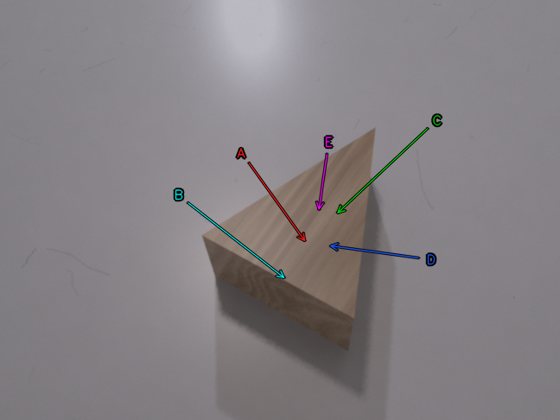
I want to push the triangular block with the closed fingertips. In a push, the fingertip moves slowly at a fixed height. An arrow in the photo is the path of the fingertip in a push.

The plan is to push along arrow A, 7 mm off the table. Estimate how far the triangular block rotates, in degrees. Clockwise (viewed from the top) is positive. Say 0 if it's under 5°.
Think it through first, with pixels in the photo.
The push goes from [248, 162] to [304, 240].
In the photo, it goes mostly down.
The center of mass is at [312, 240]. Projected to the push's height, it's at [312, 251].
The push's line passes through the center of mass.
Pushing down, through the center of mass, slides it with almost no turn.
Answer: 0
